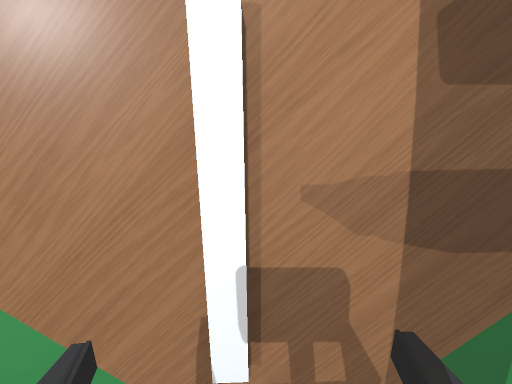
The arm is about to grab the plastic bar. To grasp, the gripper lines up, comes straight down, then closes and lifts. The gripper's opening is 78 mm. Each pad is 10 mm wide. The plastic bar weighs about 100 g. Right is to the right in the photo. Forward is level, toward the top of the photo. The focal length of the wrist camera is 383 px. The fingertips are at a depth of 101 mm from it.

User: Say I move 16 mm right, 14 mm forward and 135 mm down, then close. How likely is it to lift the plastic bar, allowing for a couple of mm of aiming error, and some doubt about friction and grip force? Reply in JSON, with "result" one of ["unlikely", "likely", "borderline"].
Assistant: {"result": "borderline"}
